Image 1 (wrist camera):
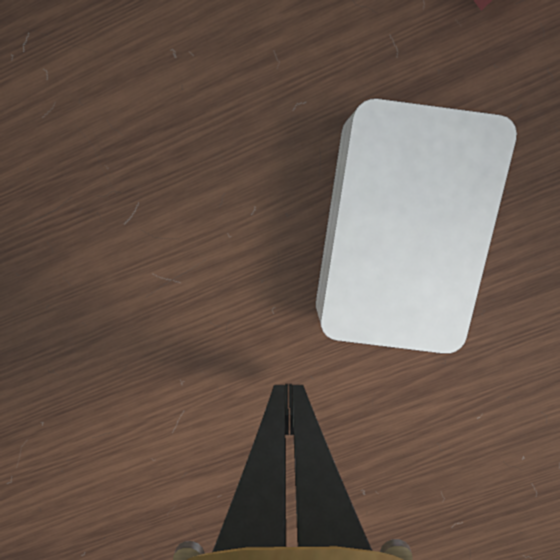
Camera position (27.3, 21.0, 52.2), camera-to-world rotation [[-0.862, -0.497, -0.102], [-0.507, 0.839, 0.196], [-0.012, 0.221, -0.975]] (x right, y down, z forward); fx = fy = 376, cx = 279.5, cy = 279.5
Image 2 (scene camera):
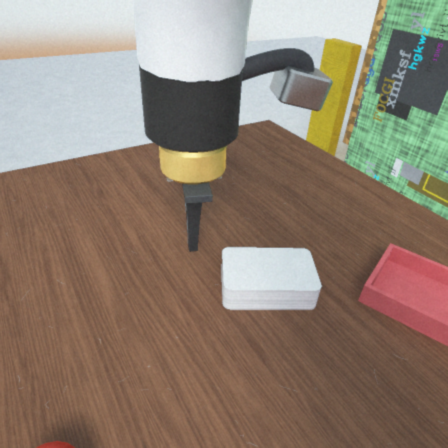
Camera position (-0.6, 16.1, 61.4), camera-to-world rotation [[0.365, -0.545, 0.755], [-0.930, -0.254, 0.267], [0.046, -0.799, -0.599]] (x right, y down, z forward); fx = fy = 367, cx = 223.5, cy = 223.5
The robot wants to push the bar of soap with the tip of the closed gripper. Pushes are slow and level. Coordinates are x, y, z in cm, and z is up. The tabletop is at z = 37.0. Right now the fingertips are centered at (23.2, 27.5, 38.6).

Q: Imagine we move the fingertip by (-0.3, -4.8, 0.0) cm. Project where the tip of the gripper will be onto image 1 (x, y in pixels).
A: (361, 296)

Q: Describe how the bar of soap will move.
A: It slides along with almost no turn.

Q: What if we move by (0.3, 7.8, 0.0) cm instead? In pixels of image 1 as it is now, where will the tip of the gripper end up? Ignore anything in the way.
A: (191, 527)

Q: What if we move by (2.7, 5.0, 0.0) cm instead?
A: (171, 455)

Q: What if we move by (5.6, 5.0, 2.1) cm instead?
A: (80, 457)

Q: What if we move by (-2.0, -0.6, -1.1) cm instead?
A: (336, 389)
